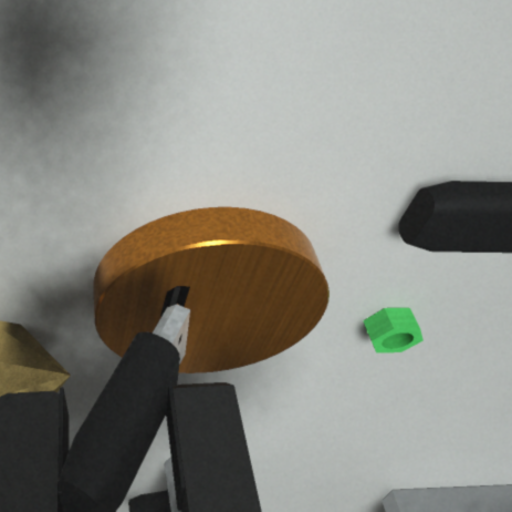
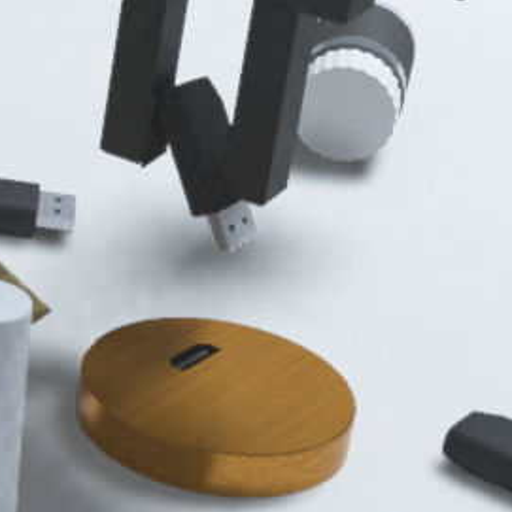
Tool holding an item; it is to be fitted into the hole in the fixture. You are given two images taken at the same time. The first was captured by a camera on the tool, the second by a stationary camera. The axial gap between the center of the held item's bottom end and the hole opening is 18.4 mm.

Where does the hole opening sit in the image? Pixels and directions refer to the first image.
[174, 304]
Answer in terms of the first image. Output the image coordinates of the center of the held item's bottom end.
[177, 327]
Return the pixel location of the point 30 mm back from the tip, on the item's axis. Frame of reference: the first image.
[100, 468]
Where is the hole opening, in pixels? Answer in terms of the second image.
[193, 355]
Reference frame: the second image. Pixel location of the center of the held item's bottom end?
[235, 244]
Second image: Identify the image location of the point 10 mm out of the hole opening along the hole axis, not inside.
[200, 315]
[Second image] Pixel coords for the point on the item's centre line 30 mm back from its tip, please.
[193, 113]
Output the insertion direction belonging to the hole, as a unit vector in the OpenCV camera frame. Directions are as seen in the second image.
[-0.08, 0.90, 0.43]
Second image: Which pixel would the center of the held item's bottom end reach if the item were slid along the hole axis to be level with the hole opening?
[222, 318]
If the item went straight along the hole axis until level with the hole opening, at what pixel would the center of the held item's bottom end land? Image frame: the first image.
[165, 252]
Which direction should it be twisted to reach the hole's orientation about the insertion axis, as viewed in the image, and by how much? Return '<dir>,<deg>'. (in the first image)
clockwise,7
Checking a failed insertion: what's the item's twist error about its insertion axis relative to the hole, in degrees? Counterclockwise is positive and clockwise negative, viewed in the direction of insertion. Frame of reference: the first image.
7°
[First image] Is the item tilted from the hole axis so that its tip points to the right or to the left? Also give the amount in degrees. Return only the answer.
right, 30°
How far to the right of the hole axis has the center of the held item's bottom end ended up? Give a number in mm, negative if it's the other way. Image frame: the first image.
0
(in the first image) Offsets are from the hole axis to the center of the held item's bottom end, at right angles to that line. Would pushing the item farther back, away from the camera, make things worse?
No
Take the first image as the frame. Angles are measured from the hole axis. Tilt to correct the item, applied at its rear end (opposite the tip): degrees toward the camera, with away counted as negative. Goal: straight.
-10°
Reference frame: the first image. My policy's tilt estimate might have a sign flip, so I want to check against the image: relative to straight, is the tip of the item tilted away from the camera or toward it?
The tip is tilted away from the camera.
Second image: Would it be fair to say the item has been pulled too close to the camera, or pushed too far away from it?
pushed
